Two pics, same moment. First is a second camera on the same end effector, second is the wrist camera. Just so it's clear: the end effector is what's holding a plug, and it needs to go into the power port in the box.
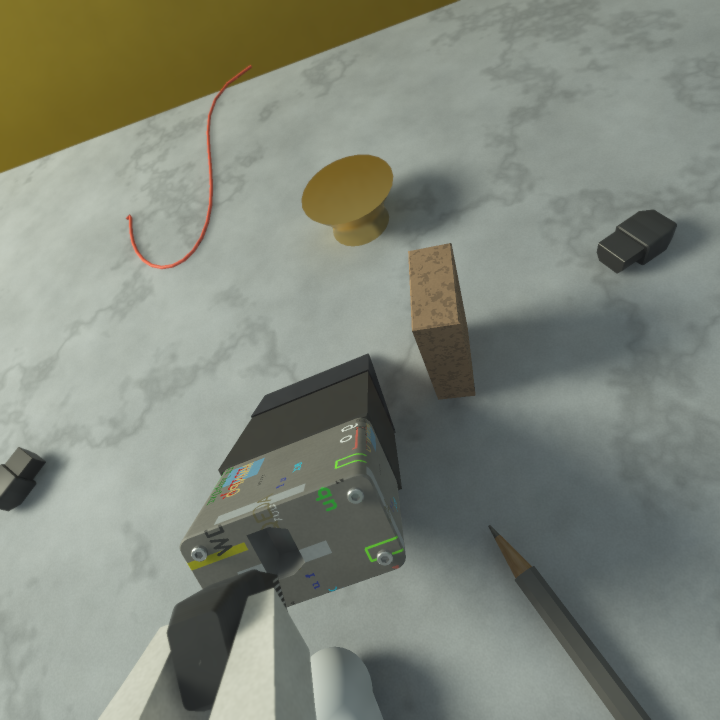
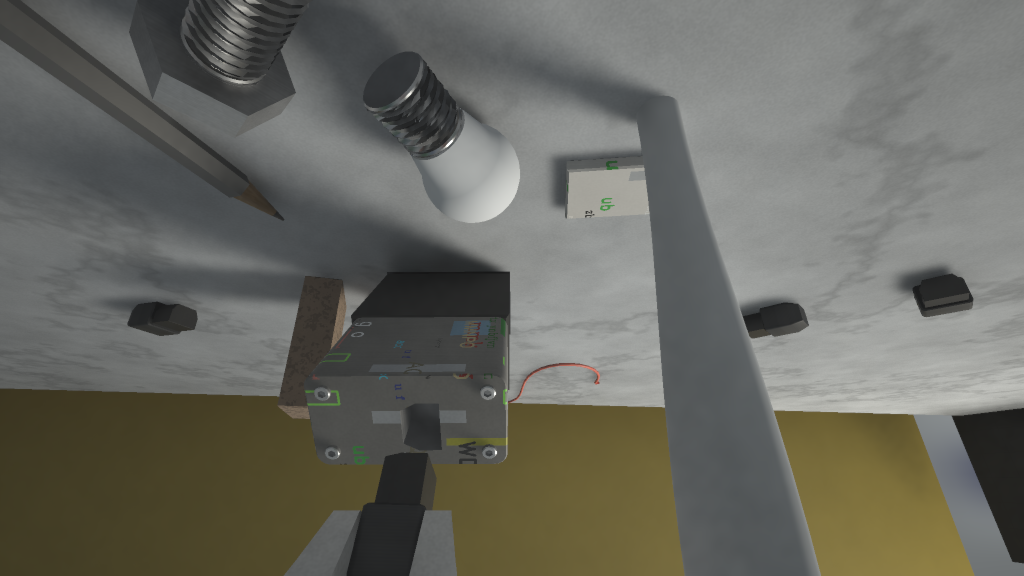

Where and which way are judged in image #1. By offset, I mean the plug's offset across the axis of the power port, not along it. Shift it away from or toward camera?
Toward
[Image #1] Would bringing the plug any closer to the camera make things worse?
No
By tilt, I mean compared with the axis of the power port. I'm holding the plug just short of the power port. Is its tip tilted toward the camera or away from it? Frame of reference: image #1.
Away from the camera.
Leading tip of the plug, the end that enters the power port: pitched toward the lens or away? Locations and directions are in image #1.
Away
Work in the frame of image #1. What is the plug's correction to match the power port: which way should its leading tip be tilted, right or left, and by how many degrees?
Left, 15 degrees
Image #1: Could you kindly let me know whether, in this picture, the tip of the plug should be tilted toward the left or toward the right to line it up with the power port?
The tip should be tilted toward the left.
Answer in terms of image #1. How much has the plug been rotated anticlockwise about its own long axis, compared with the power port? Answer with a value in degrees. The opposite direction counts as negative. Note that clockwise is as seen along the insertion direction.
0
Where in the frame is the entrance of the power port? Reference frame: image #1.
(277, 552)
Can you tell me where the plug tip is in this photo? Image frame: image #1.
(263, 605)
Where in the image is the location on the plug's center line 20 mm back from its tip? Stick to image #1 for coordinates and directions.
(228, 636)
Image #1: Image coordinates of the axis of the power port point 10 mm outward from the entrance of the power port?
(270, 577)
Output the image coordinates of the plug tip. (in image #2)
(411, 465)
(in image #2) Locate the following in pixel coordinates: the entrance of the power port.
(420, 427)
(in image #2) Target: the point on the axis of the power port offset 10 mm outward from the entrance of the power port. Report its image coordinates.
(413, 450)
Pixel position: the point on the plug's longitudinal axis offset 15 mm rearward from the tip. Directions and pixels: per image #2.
(399, 530)
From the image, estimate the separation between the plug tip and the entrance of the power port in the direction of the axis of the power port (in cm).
1.74
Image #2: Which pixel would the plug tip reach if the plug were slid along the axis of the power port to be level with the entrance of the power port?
(424, 422)
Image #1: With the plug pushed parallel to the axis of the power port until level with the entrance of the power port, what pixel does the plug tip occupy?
(277, 558)
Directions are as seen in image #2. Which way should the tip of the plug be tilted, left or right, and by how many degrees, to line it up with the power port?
Right, 6 degrees
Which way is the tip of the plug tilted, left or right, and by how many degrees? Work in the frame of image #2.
Left, 6 degrees
